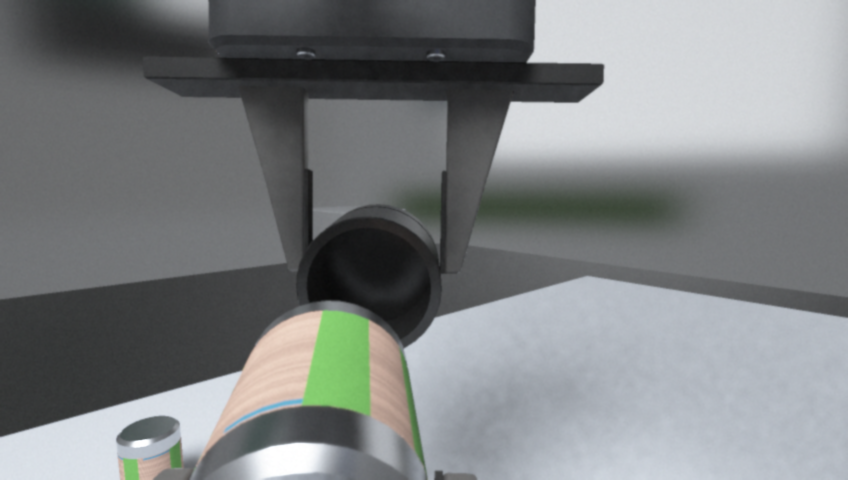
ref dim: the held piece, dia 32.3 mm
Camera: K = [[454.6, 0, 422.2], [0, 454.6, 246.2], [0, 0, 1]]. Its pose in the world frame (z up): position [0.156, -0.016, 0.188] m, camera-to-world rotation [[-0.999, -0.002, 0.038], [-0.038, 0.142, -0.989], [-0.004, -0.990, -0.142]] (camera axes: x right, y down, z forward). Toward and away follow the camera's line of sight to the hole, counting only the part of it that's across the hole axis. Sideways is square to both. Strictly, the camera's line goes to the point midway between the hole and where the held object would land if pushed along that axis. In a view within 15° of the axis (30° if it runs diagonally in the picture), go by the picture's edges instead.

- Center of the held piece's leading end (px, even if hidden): (330, 368)
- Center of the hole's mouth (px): (368, 289)
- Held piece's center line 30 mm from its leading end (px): (316, 472)
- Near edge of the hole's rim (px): (392, 232)
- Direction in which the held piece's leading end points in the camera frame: [-0.12, -0.27, 0.96]
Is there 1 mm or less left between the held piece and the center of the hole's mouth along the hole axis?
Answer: No
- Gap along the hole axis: 27.8 mm
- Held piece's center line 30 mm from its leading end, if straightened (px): (289, 463)
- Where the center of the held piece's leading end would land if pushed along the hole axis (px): (351, 320)
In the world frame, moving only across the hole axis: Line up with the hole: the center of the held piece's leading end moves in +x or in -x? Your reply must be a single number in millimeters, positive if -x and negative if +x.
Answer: 5.0
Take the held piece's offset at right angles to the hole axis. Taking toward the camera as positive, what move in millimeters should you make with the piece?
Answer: 10.1 mm
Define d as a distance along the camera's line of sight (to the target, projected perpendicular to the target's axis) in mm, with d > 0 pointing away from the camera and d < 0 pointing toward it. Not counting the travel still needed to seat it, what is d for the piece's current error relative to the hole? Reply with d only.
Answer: 10.1
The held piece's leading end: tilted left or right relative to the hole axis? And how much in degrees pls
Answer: Left, 8°
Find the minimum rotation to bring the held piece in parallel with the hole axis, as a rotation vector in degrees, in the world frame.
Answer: [3, 0, -7]
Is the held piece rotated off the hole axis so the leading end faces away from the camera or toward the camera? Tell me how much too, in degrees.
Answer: 0°
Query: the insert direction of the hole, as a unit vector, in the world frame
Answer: [0.03, -1.00, 0.07]
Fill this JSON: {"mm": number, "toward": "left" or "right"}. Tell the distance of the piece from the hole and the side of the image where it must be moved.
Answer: {"mm": 1.1, "toward": "right"}
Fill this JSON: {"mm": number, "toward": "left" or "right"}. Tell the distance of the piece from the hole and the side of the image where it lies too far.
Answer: {"mm": 1.1, "toward": "left"}
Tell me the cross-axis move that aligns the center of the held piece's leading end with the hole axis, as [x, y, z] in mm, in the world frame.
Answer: [-5.0, 0.4, 8.8]
